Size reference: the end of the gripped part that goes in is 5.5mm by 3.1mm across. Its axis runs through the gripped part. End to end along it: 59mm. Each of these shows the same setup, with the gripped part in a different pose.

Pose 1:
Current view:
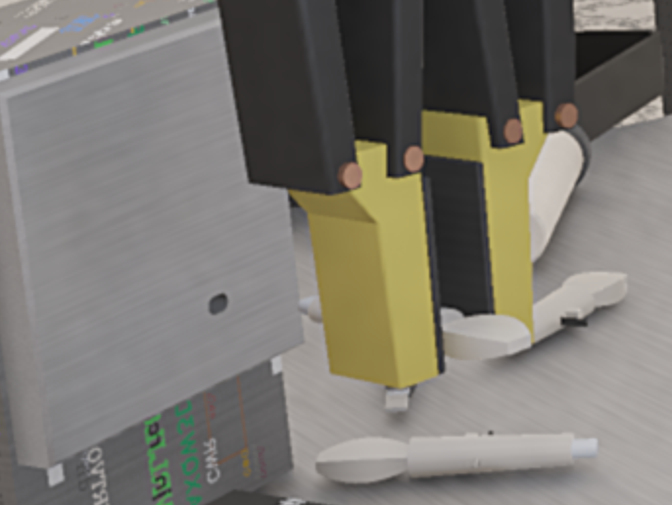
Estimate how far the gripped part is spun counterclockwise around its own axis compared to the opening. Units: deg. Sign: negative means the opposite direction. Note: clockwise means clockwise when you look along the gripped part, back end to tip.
-2
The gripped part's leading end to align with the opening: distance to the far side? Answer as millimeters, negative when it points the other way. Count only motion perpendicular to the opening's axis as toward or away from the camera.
-5
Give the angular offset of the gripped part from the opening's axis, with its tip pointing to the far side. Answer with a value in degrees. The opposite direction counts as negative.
10

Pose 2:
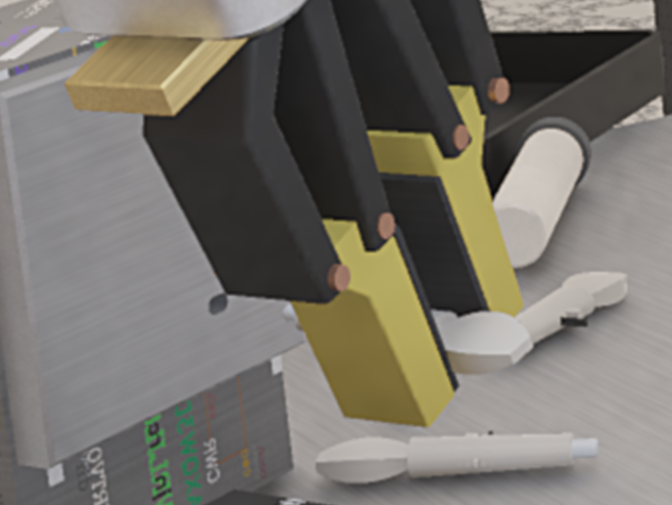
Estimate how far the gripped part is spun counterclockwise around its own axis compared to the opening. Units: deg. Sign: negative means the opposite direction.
16
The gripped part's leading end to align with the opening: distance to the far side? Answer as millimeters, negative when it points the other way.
4
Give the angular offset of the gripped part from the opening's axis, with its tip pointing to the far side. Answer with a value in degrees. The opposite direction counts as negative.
6

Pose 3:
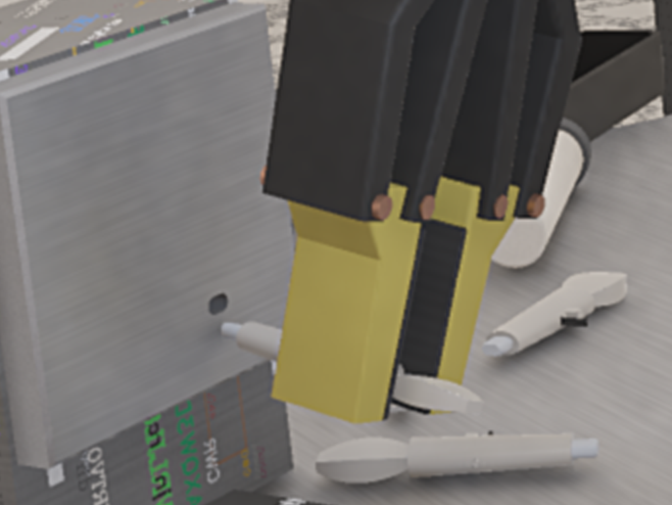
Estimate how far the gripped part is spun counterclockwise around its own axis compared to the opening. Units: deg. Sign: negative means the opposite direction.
-22
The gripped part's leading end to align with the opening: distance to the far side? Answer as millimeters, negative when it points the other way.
-3
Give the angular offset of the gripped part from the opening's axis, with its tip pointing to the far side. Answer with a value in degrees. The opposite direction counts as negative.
-5
